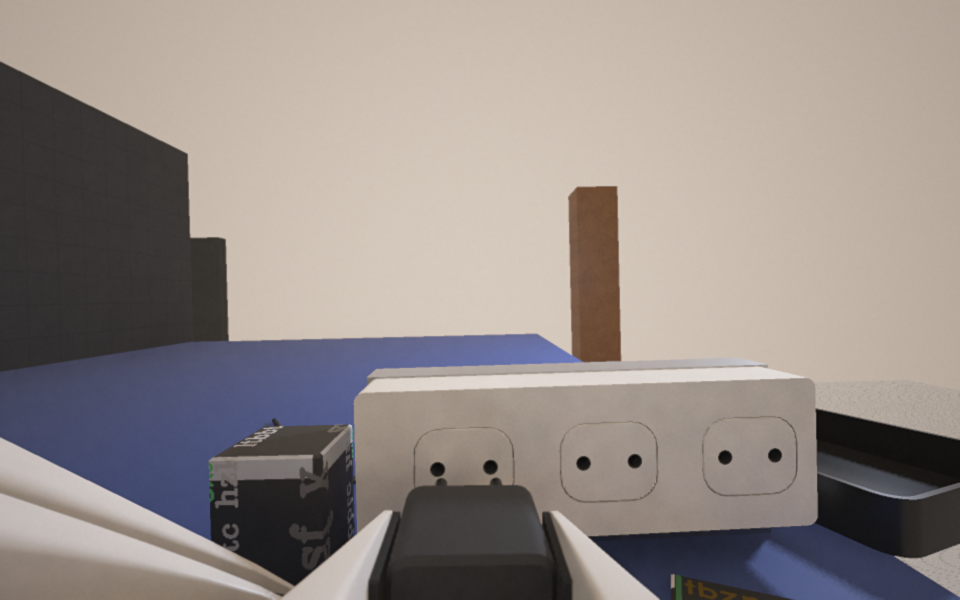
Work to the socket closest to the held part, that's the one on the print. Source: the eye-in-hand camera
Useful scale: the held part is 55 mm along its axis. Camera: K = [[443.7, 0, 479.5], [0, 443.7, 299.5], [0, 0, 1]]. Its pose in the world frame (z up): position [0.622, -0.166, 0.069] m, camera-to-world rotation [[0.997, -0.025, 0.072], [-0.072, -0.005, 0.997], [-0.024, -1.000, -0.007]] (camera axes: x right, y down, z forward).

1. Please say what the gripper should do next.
Shift the held part 1.4 mm left and 3.4 mm to the near side. Then guide it straight in.
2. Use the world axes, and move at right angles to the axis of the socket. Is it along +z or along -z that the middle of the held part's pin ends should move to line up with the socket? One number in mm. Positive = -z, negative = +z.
-3.4
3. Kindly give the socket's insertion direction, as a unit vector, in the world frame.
[0.03, 1.00, 0.00]
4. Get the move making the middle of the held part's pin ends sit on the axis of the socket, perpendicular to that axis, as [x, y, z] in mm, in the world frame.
[-1.4, 0.0, 3.4]
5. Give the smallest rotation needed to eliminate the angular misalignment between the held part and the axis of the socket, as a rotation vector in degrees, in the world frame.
[-1, 0, 0]
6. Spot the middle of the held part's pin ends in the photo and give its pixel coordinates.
x=468, y=483
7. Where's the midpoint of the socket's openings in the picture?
x=464, y=468
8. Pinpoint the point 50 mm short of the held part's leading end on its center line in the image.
x=471, y=576
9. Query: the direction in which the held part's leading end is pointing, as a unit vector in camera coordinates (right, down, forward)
[-0.04, -0.03, 1.00]
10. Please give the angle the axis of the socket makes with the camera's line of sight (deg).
21°
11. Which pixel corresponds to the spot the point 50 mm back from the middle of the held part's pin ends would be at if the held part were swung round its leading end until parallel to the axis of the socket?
x=472, y=571
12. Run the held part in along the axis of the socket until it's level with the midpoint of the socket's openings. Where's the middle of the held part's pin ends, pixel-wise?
x=468, y=477
